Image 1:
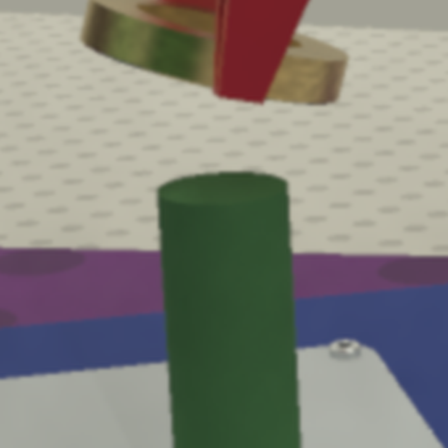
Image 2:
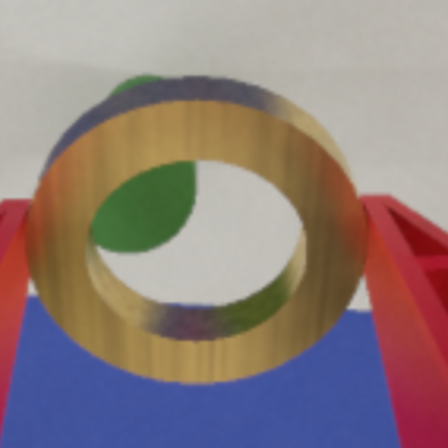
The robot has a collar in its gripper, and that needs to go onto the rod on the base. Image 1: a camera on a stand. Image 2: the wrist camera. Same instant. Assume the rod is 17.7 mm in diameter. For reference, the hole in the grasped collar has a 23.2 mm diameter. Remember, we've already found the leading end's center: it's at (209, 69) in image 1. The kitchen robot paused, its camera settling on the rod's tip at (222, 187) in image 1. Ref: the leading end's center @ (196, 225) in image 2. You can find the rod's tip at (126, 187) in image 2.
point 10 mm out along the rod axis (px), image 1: (218, 114)
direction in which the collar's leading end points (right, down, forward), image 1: [-0.23, 0.96, 0.15]
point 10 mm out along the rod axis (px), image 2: (120, 208)
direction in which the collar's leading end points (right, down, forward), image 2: [0.01, -0.45, 0.89]
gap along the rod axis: 14.4 mm
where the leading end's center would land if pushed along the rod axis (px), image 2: (196, 193)
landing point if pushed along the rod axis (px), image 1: (215, 172)
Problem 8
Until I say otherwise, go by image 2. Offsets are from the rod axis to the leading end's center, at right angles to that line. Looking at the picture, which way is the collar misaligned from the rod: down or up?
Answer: Down
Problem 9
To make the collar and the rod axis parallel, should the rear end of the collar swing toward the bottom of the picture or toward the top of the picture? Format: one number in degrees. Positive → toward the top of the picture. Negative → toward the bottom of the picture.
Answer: 17
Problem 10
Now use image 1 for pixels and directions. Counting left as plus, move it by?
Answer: -0.9 mm
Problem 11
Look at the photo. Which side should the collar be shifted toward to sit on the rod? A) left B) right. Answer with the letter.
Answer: B
